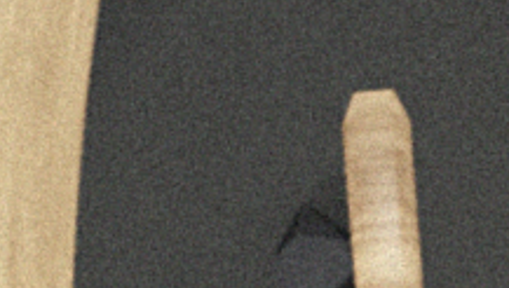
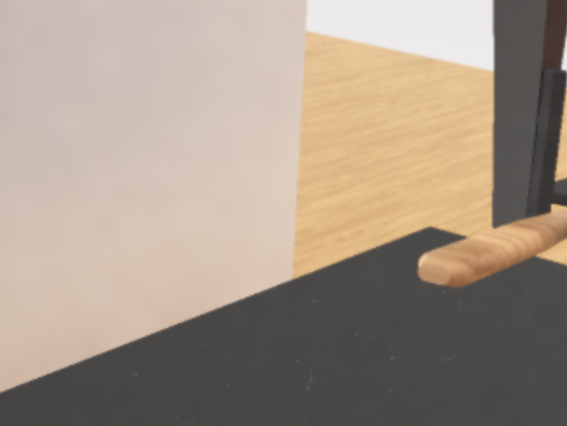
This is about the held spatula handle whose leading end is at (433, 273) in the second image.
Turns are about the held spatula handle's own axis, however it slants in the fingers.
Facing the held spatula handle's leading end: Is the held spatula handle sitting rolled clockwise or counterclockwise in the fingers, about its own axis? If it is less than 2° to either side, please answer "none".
Clockwise
